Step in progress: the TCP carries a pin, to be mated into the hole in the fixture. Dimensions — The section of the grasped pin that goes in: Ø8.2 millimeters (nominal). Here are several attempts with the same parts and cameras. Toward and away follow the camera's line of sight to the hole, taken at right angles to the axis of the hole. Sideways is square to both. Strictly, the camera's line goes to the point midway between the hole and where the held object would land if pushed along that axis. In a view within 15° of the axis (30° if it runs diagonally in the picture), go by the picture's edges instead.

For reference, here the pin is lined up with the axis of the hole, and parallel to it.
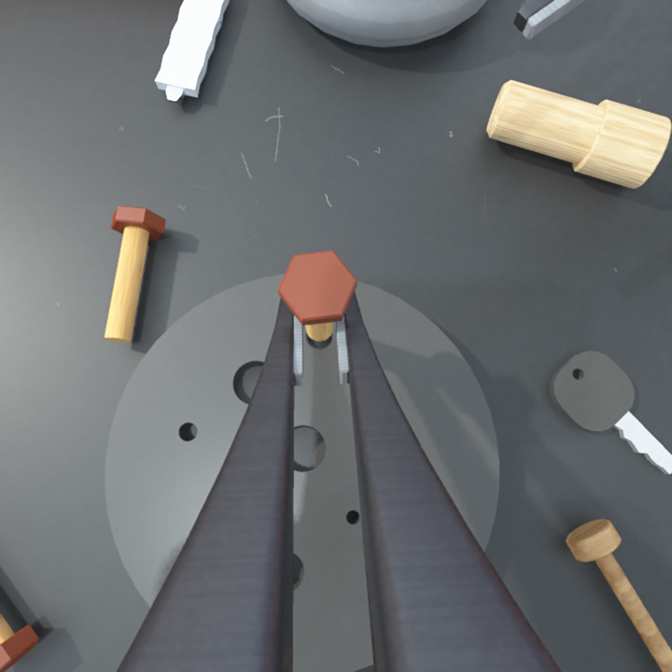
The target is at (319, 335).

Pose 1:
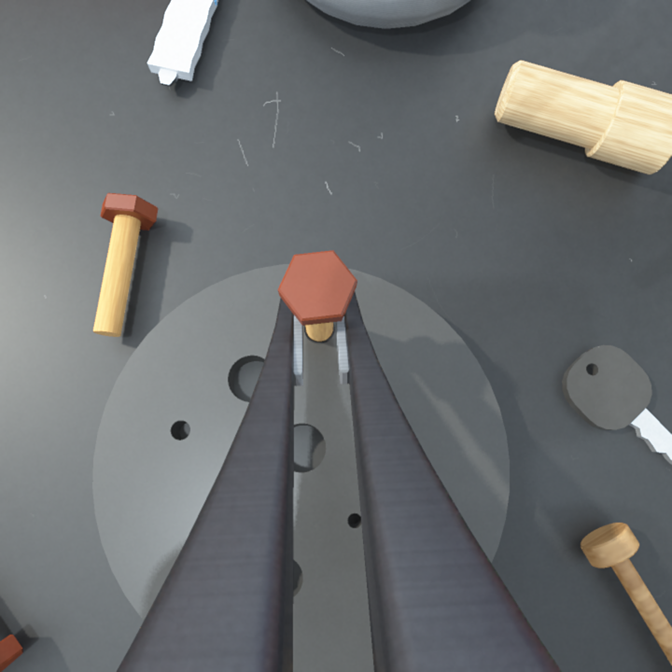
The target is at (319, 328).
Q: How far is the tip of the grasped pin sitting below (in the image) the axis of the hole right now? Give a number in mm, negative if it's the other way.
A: 0.0
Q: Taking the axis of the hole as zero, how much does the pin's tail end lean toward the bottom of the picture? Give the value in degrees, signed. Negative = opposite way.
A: 0.0

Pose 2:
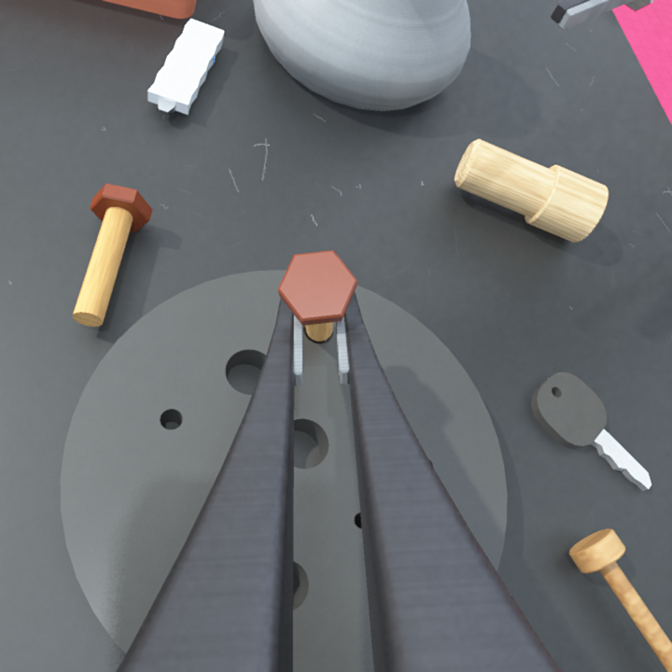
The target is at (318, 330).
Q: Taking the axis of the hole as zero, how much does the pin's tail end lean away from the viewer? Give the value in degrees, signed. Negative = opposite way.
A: -19.9

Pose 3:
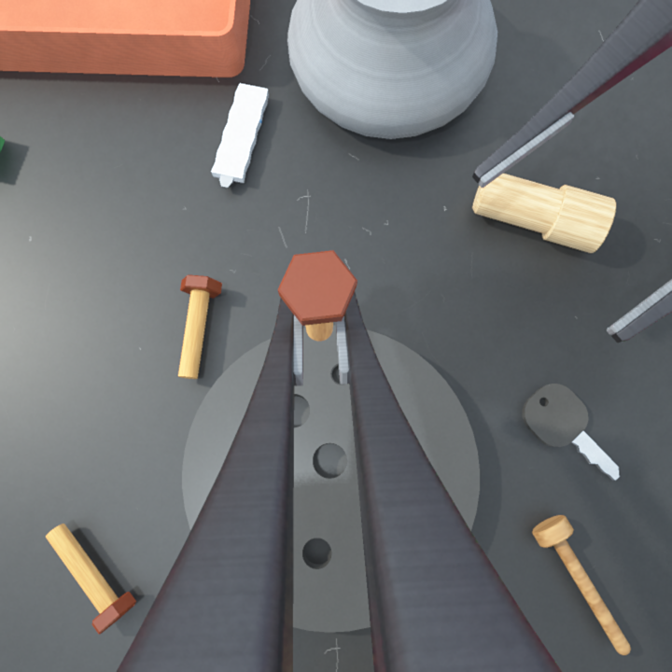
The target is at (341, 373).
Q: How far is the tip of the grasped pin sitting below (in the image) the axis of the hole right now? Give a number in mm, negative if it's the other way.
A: -3.9
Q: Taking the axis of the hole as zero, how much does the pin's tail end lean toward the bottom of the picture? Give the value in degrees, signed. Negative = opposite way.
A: -0.1

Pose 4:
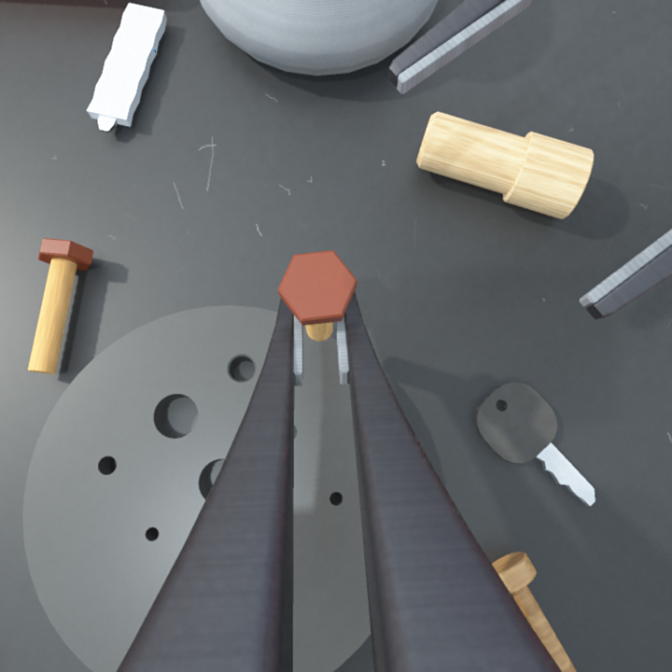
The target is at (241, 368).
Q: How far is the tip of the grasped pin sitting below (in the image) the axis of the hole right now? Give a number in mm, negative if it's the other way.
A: -10.3
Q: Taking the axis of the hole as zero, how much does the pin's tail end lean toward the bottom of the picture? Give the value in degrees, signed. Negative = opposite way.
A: 0.0

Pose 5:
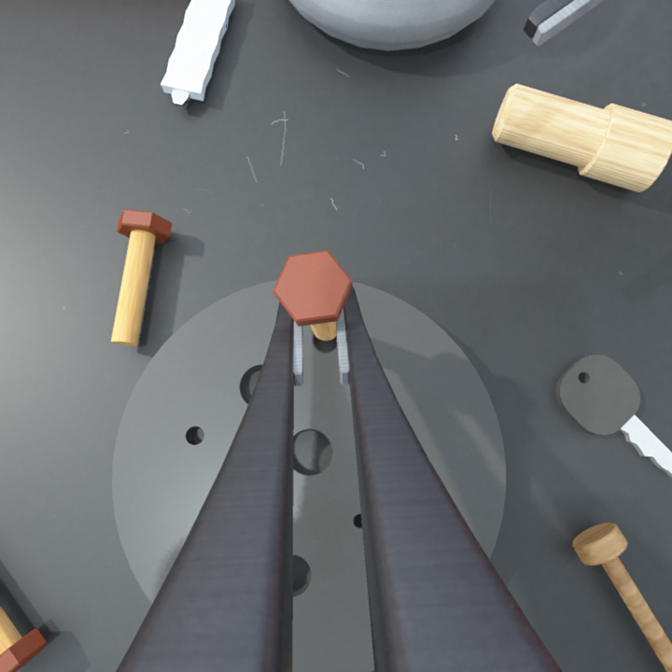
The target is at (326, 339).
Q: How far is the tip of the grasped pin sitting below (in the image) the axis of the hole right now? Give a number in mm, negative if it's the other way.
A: -1.3
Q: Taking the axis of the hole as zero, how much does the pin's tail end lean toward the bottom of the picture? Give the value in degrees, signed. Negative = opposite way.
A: 0.4

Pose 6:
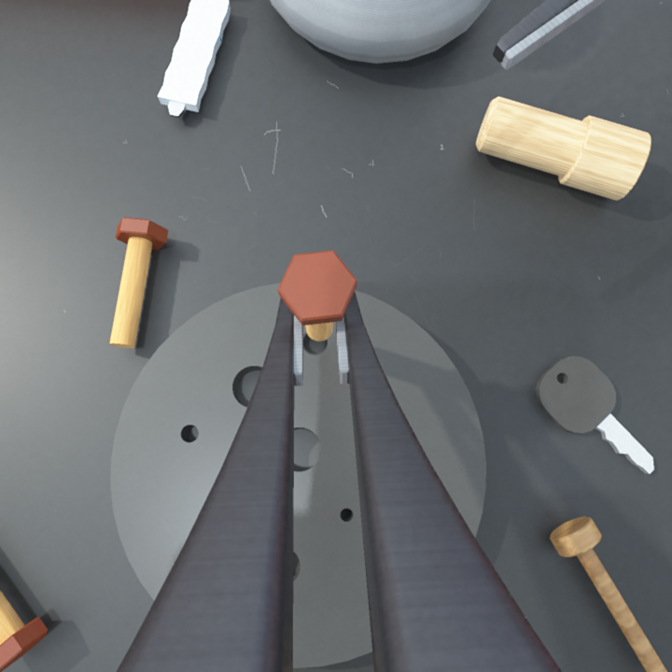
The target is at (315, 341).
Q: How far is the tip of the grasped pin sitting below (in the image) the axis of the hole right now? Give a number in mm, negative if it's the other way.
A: -0.1
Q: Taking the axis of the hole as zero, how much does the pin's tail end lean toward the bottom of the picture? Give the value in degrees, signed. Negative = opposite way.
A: 0.0

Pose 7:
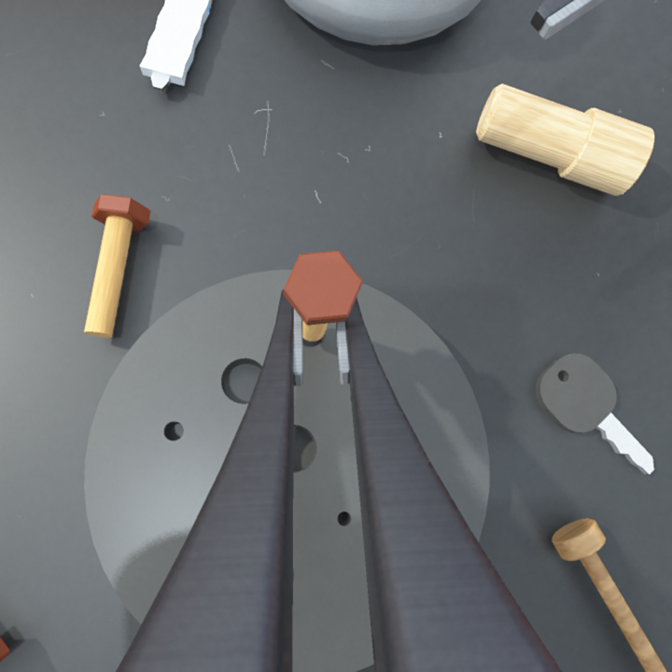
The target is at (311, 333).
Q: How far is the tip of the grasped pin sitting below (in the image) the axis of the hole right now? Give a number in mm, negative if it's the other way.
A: 0.0
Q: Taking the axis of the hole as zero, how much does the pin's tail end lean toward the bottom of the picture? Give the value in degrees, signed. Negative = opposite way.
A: 0.1
